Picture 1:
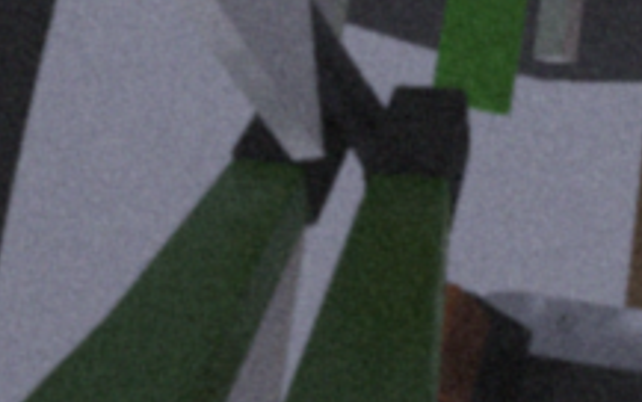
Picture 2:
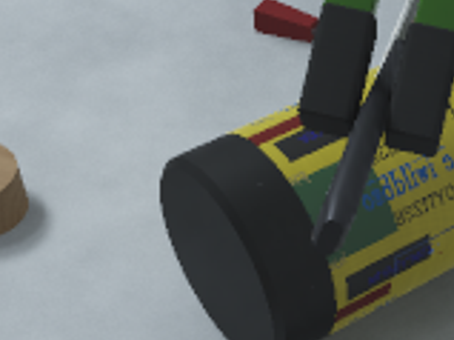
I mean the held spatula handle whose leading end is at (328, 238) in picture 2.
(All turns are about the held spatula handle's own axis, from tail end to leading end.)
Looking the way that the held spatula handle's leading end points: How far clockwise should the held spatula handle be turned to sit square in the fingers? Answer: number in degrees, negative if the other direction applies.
12.7
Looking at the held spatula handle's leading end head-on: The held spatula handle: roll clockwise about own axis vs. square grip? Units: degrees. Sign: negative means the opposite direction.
12.7
